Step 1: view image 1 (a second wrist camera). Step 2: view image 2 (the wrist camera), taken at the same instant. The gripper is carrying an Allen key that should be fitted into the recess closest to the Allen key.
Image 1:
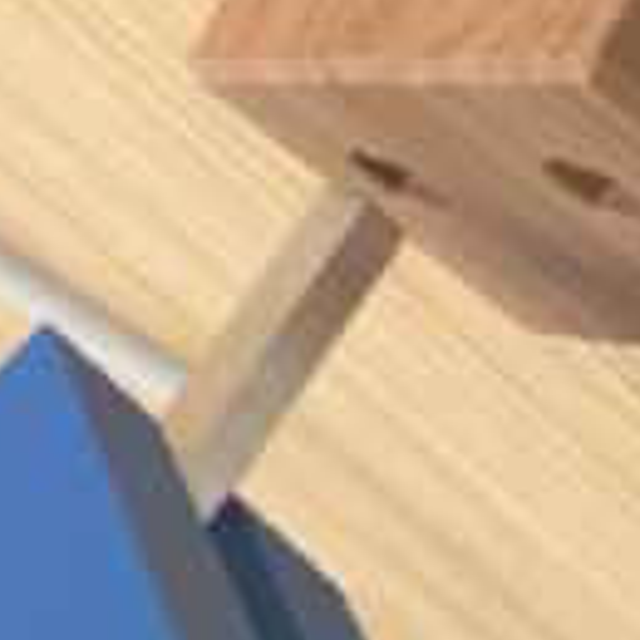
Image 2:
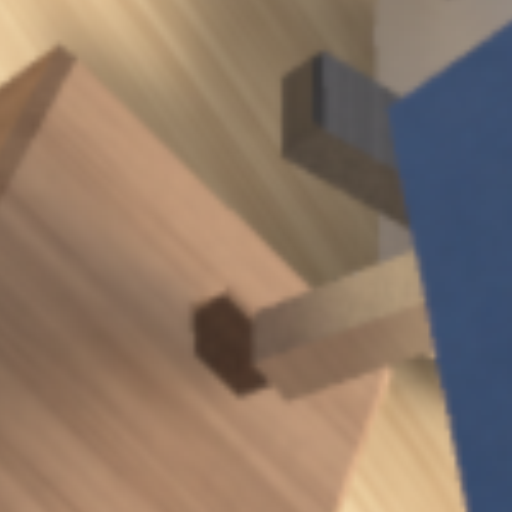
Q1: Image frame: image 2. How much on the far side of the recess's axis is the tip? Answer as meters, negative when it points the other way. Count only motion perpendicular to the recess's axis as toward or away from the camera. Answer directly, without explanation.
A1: -0.0005
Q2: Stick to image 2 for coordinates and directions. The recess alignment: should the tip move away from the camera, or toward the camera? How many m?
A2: away, 0.0005 m
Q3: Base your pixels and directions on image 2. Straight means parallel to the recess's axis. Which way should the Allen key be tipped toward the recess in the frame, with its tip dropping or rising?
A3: dropping
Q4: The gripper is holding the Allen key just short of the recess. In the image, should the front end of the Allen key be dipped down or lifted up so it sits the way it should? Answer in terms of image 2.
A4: down
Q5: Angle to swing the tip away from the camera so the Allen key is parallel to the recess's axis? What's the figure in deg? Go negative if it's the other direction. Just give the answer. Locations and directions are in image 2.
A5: -2
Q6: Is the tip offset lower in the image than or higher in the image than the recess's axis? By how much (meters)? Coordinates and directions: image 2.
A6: lower, 0.0016 m
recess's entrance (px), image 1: [398, 184]
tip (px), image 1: [364, 215]
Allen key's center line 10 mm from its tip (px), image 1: [248, 380]
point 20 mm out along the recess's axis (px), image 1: [186, 540]
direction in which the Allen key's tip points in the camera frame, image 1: [0.60, -0.75, 0.28]
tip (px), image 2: [280, 352]
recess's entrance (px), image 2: [233, 341]
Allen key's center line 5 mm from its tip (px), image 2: [359, 323]
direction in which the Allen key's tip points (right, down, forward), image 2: [-0.71, 0.39, 0.59]
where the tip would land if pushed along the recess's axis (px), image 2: [244, 374]
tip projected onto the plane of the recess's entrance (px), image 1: [391, 170]
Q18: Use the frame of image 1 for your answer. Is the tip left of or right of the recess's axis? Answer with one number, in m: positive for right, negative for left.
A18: -0.0006
